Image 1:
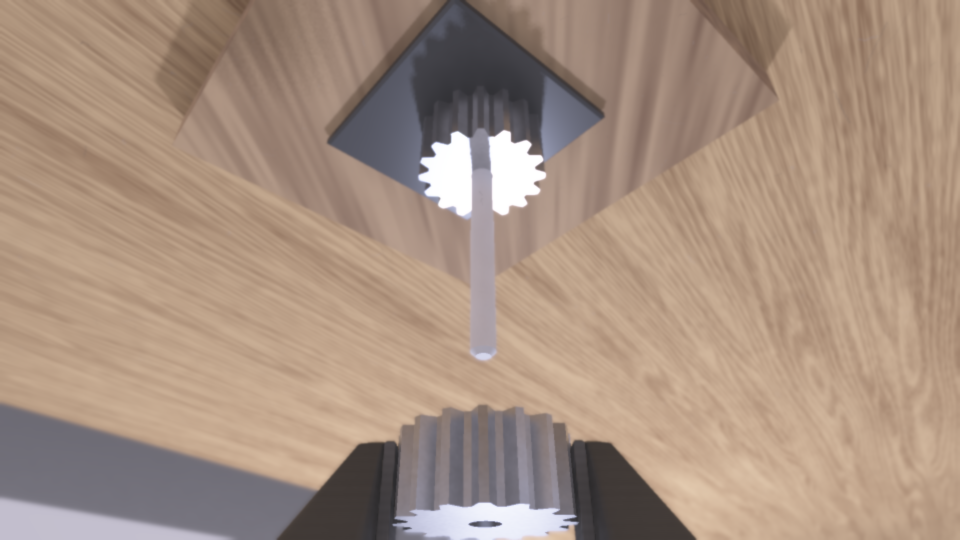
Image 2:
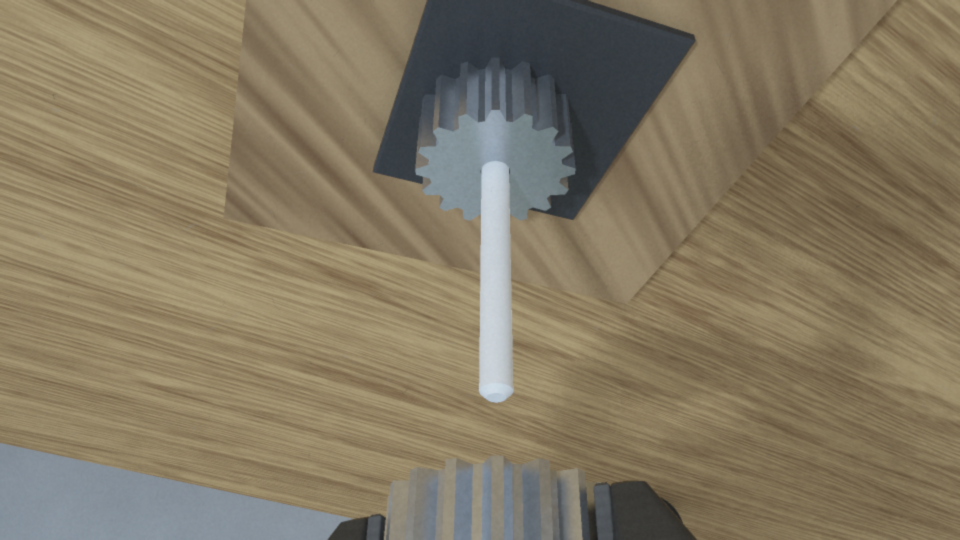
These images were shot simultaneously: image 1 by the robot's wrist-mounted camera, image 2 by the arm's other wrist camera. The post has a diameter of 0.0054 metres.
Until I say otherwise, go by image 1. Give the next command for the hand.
It's lined up and straight, so push it straight on.
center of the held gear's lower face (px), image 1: [484, 436]
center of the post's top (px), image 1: [483, 356]
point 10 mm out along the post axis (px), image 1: [483, 404]
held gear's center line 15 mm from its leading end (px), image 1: [485, 523]
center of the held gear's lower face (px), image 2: [496, 498]
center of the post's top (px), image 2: [496, 397]
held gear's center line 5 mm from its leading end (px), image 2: [496, 533]
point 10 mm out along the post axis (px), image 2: [496, 457]
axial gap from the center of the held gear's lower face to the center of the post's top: 16.2 mm
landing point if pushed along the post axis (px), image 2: [496, 397]
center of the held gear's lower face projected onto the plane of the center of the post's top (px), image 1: [483, 356]
